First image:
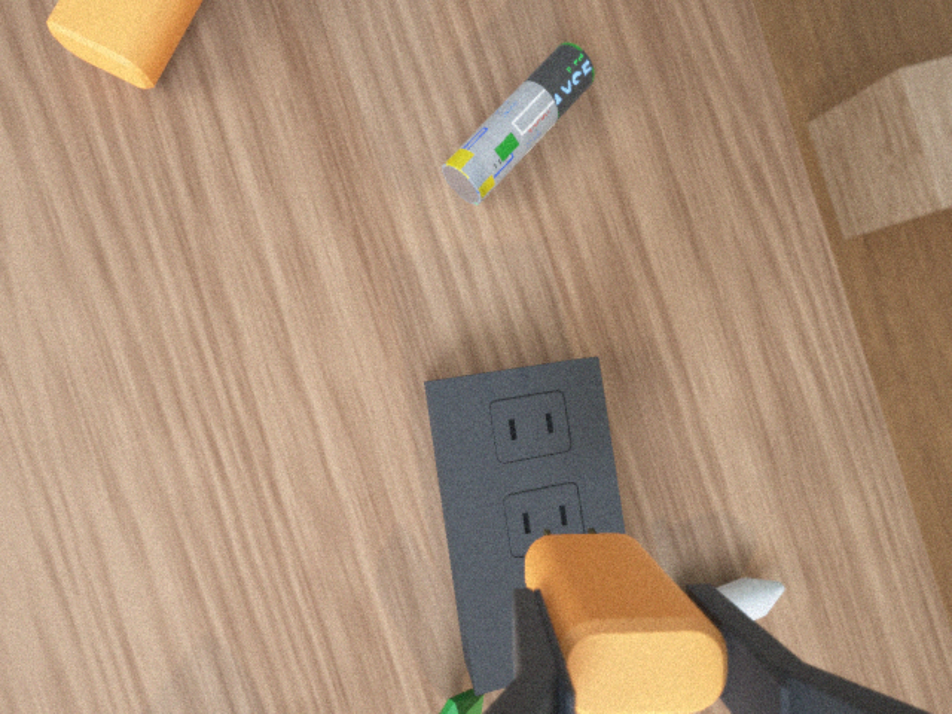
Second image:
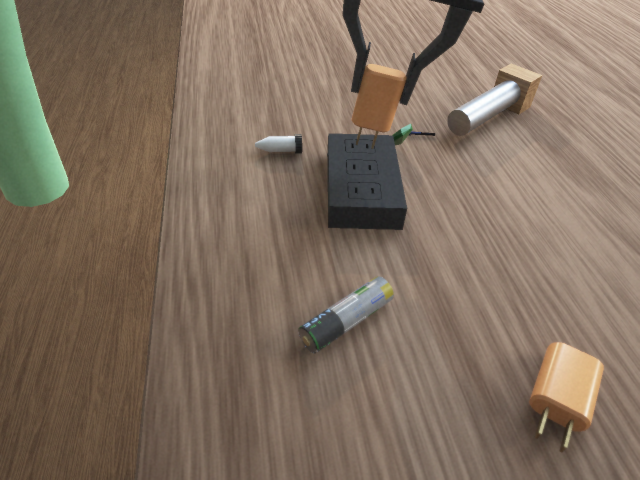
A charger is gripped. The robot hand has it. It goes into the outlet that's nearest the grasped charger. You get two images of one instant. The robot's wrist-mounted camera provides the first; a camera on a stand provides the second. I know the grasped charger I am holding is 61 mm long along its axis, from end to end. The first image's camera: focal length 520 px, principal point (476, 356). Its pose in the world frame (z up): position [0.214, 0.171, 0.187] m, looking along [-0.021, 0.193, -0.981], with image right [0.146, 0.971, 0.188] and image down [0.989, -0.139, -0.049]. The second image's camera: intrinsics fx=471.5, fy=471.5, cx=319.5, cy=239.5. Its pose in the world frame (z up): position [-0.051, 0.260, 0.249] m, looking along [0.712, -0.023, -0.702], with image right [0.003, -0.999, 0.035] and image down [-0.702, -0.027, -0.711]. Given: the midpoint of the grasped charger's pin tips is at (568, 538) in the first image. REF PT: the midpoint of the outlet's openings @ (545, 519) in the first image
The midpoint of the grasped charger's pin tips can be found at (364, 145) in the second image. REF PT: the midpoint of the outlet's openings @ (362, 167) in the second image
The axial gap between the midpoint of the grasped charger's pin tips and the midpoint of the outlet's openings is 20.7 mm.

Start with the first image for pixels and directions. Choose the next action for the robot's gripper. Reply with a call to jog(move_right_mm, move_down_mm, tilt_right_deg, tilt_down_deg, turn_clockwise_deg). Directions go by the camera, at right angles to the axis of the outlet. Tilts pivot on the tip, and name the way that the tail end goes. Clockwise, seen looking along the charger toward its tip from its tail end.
jog(0.0, -0.2, 8, -5, -8)
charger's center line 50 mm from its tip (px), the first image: (625, 637)
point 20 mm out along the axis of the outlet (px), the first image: (567, 537)
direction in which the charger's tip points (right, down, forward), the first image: [-0.04, -0.03, 1.00]
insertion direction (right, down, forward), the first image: [-0.19, 0.05, 0.98]
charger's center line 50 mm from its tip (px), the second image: (382, 85)
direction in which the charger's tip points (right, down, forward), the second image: [-0.19, 0.74, 0.65]
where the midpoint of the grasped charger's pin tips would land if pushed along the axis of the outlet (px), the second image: (362, 167)
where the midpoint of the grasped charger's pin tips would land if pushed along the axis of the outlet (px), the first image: (545, 519)
